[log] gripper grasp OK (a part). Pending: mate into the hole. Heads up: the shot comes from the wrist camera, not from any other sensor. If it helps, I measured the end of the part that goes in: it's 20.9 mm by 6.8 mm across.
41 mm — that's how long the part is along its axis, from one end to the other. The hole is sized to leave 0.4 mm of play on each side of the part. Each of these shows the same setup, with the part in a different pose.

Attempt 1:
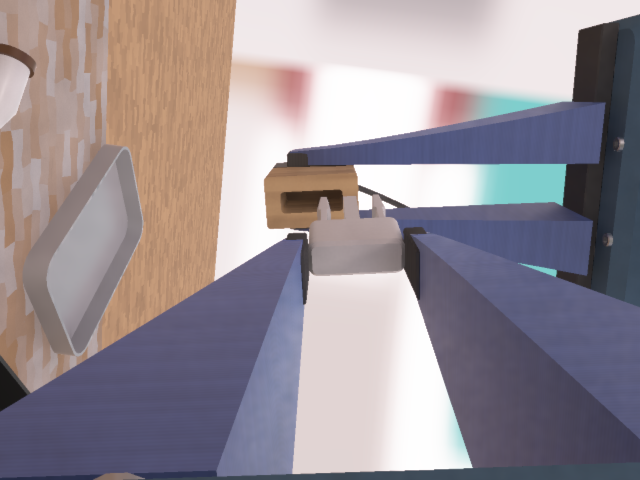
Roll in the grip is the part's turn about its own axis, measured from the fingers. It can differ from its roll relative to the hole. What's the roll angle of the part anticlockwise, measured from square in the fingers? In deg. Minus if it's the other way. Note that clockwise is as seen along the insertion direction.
0.0
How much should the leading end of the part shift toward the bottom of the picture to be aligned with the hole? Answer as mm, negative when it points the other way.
1.0
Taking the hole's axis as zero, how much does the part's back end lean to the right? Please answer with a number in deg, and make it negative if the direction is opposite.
0.4
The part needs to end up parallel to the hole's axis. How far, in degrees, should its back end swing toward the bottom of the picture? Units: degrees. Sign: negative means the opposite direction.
-8.1
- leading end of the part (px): [349, 205]
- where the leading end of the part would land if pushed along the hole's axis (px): [348, 198]

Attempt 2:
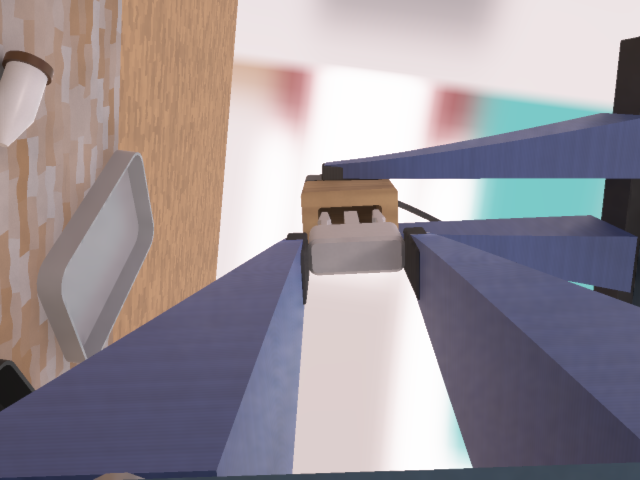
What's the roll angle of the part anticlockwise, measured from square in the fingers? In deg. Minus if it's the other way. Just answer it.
0.0
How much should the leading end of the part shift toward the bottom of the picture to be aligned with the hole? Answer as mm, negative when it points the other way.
0.0
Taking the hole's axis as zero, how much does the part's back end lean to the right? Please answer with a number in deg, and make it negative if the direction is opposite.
0.0
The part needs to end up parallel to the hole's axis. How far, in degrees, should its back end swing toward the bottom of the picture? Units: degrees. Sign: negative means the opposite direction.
0.0
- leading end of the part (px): [350, 221]
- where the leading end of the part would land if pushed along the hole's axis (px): [349, 217]

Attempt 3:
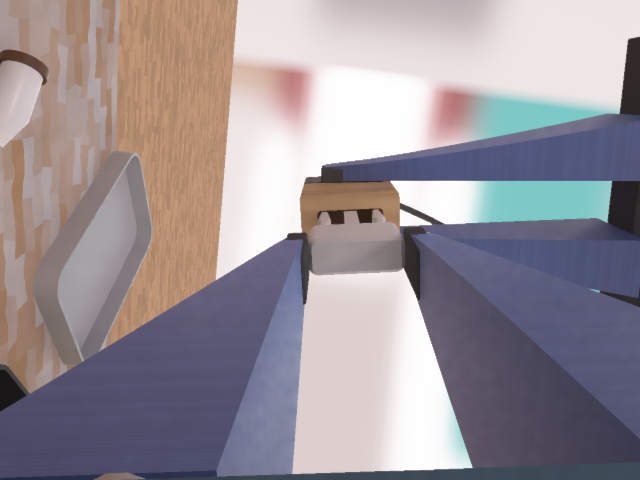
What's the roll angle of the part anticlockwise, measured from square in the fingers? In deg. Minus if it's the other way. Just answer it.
0.0
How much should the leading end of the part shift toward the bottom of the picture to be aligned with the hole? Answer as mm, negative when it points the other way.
0.0
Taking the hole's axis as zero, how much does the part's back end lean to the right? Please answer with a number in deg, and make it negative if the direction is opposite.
0.0
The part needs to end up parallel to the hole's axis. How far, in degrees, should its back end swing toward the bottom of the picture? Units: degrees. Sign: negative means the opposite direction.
0.0
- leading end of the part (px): [350, 221]
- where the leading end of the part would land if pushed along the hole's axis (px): [350, 220]

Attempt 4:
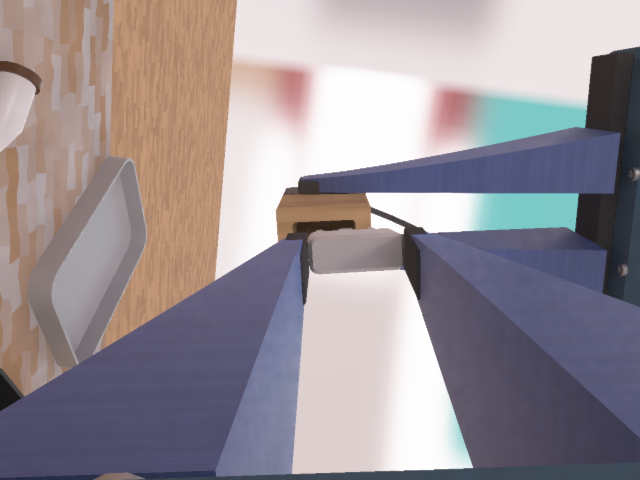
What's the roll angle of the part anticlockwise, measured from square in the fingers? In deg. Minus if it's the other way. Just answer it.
0.2
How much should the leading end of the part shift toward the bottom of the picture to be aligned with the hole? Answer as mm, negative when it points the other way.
-0.3
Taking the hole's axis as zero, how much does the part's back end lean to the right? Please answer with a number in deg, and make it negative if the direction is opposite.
2.5
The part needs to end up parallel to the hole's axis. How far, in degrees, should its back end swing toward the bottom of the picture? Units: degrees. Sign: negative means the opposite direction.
9.2
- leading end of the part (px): [345, 238]
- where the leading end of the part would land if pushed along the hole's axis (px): [344, 232]

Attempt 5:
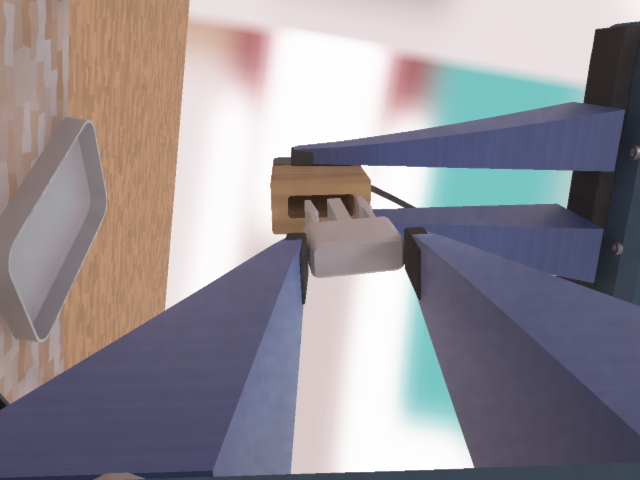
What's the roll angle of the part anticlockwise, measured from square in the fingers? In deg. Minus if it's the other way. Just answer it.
-0.5
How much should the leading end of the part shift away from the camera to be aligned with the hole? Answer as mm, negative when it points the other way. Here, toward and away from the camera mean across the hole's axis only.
-1.4
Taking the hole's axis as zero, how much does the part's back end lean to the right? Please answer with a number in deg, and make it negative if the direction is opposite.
3.2
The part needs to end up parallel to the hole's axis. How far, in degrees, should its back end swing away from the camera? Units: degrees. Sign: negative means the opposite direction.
-4.6
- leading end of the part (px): [333, 207]
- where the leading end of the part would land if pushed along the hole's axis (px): [333, 207]

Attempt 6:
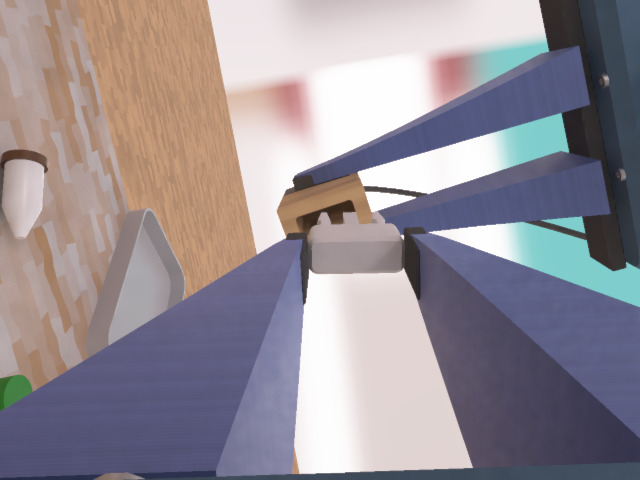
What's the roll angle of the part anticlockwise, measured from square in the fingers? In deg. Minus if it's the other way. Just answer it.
-1.6
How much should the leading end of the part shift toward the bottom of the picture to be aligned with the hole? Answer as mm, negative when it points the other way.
2.6
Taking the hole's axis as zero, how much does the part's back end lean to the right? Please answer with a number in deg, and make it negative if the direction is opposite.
0.2
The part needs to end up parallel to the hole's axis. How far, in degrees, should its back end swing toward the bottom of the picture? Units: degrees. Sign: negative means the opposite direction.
0.4
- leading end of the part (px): [349, 222]
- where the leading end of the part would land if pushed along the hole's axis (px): [347, 211]

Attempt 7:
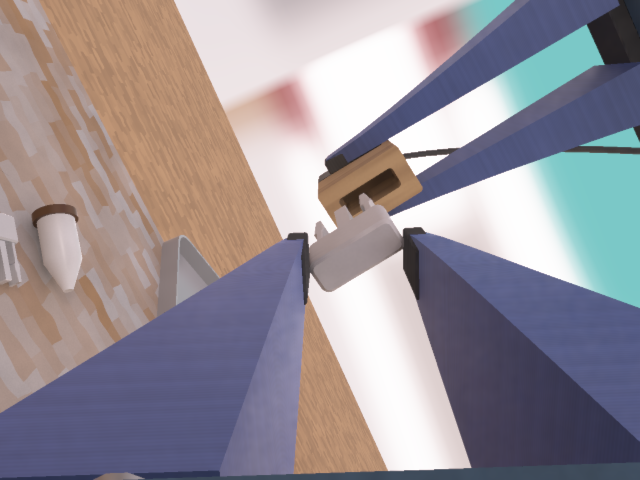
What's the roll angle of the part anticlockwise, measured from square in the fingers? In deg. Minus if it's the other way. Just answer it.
29.7
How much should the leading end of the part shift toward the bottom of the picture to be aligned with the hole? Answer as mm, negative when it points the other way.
-5.8
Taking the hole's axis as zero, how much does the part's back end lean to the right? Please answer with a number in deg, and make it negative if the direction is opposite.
2.2
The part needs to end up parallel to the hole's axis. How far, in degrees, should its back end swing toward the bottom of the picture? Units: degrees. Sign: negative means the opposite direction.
-1.8
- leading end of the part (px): [344, 216]
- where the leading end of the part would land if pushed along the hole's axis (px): [343, 209]

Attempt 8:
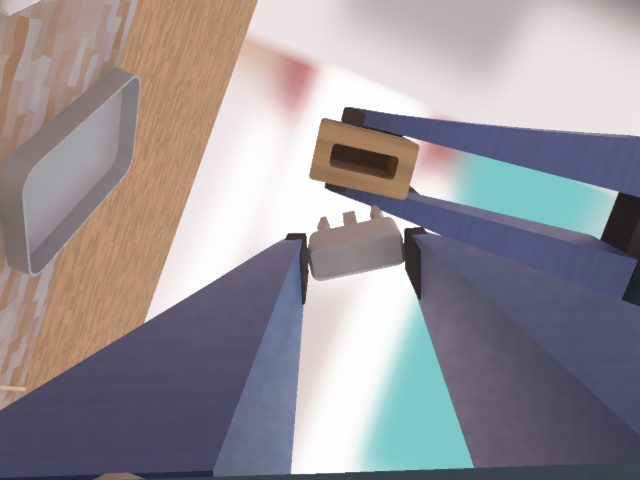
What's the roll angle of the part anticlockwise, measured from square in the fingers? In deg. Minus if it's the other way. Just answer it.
9.5
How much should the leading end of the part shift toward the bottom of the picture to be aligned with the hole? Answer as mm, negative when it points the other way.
-19.4
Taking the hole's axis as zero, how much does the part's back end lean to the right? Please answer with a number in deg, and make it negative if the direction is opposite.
0.0
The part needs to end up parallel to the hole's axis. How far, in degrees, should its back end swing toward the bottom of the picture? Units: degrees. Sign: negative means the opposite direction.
0.0
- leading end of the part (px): [350, 221]
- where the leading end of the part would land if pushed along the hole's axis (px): [350, 220]
